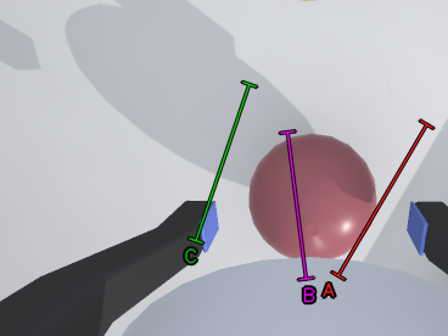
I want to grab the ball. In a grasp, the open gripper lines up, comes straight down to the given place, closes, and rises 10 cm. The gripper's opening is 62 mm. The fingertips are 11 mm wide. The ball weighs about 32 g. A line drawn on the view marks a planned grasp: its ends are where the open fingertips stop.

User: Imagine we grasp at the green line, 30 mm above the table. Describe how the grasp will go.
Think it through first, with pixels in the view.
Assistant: Open fingertips: (196, 240) and (249, 84)
Way in: clear.
Between the pads: nothing. They close 7 mm to the side of it.
Answer: The fingers miss it, and close on air.
